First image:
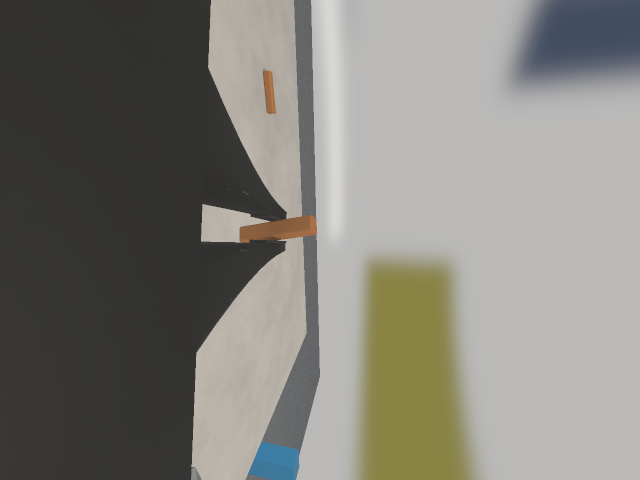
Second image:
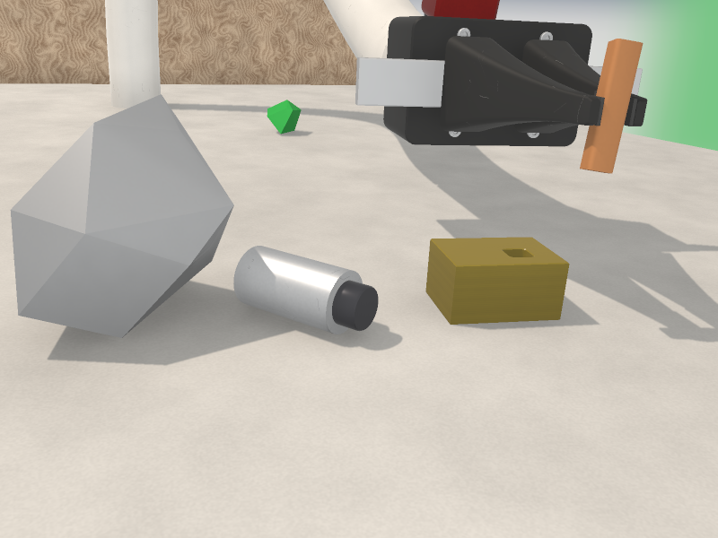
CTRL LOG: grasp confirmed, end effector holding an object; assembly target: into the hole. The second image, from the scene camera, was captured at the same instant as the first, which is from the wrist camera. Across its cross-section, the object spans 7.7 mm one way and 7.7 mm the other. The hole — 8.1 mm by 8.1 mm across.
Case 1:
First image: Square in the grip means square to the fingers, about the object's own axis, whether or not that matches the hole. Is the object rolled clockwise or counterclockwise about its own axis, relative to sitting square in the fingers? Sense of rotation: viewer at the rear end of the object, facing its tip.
Clockwise
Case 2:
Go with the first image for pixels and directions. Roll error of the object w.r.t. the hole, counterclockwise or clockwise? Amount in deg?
10.4° clockwise
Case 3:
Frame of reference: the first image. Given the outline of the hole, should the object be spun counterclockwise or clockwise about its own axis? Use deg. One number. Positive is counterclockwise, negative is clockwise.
+10.4
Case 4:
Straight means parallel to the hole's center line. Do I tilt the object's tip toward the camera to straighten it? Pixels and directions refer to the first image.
Yes.
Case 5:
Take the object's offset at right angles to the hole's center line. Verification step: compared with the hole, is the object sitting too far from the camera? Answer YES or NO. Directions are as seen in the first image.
YES
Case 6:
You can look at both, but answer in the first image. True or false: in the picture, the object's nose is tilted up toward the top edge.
False
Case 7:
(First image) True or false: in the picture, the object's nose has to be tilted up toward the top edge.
True
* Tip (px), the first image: (244, 235)
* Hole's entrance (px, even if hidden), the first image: (173, 265)
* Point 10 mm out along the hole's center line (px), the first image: (192, 266)
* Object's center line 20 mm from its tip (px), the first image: (281, 230)
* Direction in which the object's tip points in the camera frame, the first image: [-0.93, 0.12, 0.34]
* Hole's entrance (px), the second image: (518, 252)
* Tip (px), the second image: (595, 171)
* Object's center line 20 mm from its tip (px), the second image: (611, 100)
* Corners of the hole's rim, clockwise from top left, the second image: (501, 248), (524, 248), (535, 256), (511, 257)
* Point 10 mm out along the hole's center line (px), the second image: (522, 222)
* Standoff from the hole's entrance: 29 mm
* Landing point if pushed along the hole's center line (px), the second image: (579, 264)
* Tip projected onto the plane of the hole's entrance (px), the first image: (192, 233)
